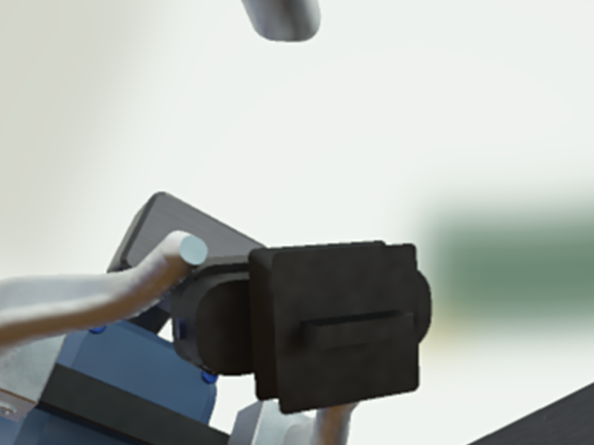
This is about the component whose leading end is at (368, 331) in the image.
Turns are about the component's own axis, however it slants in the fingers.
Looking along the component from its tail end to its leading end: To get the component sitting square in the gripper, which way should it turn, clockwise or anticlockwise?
anticlockwise

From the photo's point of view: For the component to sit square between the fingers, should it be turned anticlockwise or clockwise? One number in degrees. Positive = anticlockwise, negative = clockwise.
-31

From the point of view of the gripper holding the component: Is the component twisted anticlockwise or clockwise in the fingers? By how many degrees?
clockwise, 31°

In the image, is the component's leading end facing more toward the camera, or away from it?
toward

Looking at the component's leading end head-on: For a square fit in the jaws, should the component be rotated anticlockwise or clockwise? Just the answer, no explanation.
clockwise
